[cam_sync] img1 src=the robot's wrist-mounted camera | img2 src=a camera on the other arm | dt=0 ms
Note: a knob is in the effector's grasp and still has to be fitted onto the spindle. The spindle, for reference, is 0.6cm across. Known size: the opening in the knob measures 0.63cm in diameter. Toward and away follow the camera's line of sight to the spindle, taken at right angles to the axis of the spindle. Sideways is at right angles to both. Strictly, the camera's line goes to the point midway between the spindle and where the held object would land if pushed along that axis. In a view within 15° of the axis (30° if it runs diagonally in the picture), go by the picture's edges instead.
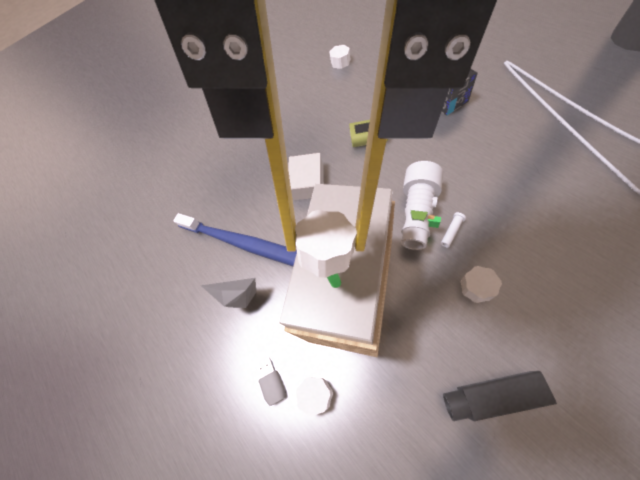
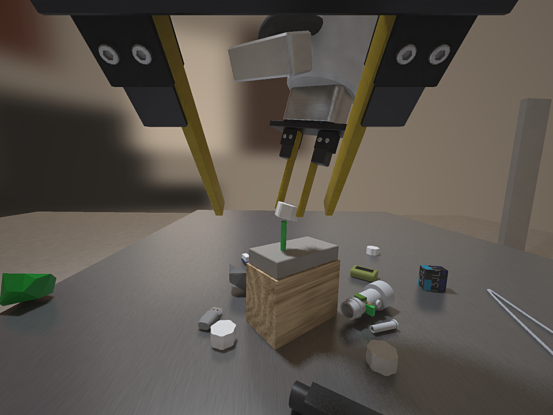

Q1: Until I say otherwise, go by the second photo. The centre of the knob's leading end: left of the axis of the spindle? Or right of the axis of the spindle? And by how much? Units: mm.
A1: Right, 2.2 mm

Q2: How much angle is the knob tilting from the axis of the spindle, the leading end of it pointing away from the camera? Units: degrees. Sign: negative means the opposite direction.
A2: -2

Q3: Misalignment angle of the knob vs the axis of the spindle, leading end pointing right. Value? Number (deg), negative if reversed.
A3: -14

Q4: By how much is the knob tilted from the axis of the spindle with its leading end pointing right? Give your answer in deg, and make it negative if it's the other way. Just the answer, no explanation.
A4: -14

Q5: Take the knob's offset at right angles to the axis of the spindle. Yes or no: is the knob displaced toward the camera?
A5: No

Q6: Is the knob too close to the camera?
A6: No.
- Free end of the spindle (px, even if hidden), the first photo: (325, 262)
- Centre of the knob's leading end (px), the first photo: (325, 252)
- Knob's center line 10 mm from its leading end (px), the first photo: (325, 239)
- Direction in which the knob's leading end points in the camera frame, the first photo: [0.00, 0.57, 0.82]
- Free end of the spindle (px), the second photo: (283, 220)
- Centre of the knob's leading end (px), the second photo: (286, 217)
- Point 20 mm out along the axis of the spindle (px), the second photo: (284, 201)
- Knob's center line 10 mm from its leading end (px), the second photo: (288, 208)
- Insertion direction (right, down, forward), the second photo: [-0.02, 0.99, 0.14]
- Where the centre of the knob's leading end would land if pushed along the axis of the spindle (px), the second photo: (286, 220)
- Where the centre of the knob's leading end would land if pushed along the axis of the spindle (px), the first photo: (326, 255)
